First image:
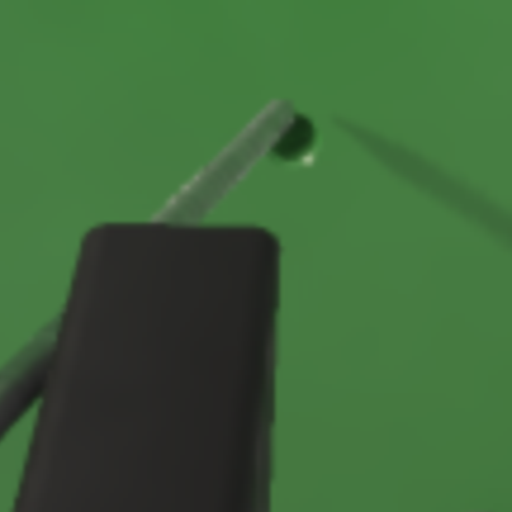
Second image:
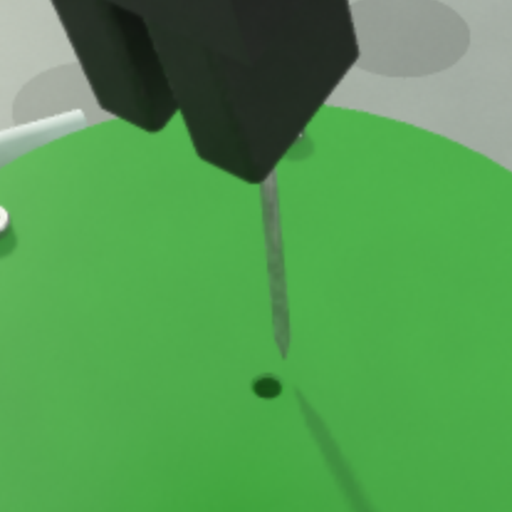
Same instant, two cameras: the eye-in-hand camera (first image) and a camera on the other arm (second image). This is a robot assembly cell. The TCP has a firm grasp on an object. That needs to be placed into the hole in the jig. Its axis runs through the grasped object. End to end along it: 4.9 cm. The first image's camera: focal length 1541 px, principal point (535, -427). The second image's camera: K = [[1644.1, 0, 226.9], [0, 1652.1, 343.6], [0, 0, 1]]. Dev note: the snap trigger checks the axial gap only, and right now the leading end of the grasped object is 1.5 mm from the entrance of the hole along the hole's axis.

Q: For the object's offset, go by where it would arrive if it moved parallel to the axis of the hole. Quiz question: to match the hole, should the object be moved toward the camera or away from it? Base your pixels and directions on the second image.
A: Toward it
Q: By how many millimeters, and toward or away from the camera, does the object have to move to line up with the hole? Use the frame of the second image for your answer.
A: 2.8 mm toward the camera.
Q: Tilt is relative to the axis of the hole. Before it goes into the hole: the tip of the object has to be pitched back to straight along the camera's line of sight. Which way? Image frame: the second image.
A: Away from the lens
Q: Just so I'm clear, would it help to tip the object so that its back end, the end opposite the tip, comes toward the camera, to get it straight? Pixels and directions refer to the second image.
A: Yes
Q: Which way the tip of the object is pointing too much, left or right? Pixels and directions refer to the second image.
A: It points too much to the right.
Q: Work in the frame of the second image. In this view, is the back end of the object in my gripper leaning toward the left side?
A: Yes
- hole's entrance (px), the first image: (292, 140)
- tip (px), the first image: (292, 101)
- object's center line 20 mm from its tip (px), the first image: (193, 204)
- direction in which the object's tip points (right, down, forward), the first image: [0.11, 0.06, 0.99]
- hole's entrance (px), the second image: (267, 386)
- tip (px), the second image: (284, 359)
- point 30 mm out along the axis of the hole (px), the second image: (270, 185)
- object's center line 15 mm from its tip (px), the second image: (274, 244)
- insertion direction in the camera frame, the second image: [0.01, 0.68, 0.73]
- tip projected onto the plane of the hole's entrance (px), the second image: (284, 368)
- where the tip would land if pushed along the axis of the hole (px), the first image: (293, 92)
